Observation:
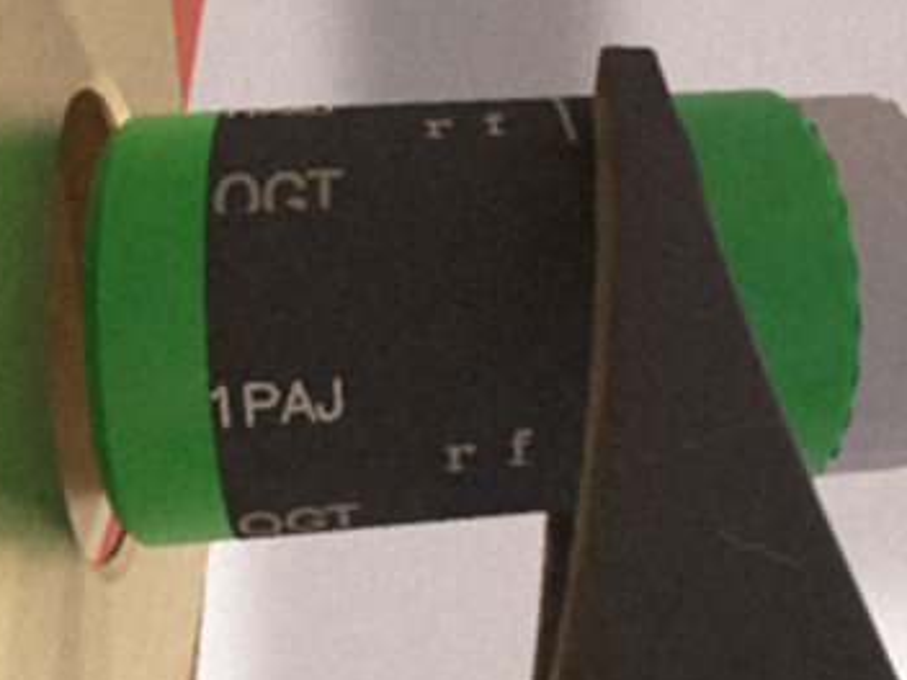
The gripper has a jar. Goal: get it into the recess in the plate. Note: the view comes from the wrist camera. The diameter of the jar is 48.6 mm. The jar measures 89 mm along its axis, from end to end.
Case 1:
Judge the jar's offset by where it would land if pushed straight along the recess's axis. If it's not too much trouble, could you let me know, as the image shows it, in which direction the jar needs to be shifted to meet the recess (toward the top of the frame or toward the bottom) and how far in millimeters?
Toward the top of the frame, 1.0 mm

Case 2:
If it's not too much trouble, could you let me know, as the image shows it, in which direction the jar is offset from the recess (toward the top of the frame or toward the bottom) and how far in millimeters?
Toward the bottom of the frame, 1.0 mm
